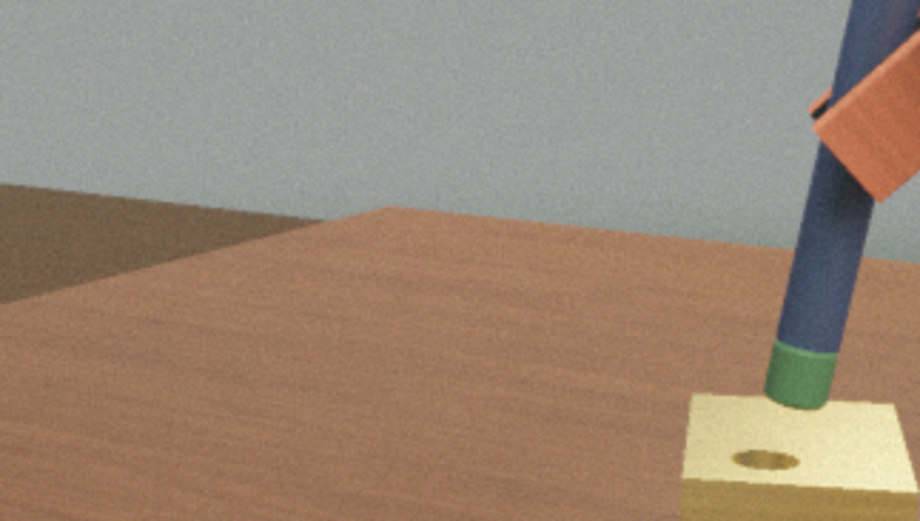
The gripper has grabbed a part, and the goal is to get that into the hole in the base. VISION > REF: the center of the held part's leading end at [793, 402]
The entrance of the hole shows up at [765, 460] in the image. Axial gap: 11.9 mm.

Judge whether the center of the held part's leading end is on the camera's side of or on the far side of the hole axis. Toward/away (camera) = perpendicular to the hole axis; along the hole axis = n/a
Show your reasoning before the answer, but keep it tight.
Lower end at [793, 402], hole at [765, 460]
Gap along the axis ≈ 11.9 mm
Pushed straight in, it lands at [789, 466]
Its miss has a component of 4.5 px towards the camera
Scale that way ≈ 1.59 px/mm
Offset = 4.5 / 1.59 = 2.8 mm
Answer: Camera's side
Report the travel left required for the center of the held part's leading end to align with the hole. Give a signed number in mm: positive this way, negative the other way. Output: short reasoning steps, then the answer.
Lower end at [793, 402], hole at [765, 460]
Gap along the axis ≈ 11.9 mm
Pushed straight in, it lands at [789, 466]
Its miss has a component of 24.8 px right
Scale that way ≈ 5.63 px/mm
Offset = 24.8 / 5.63 = 4.4 mm
Answer: +4.4
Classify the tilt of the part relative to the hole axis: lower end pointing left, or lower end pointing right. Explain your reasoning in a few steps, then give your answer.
Lower end at [793, 402]
50 mm back along its center line: [858, 125]
If it were straight, that would be at [811, 120]
The difference has a component of 46.5 px right
At about 5.97 px/mm, that's 46.5 / 5.97 = 7.8 mm
Its upper end leans asin(7.8 / 50) = 9° that way, so its lower end points left
Answer: Left
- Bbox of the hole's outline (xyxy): [730, 450, 800, 470]
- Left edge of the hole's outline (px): [730, 457]
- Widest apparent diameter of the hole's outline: 70 px
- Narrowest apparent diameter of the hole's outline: 20 px
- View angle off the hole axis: 73 deg
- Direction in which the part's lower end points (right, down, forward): [-0.17, 0.95, 0.28]
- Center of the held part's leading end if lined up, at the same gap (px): [769, 396]
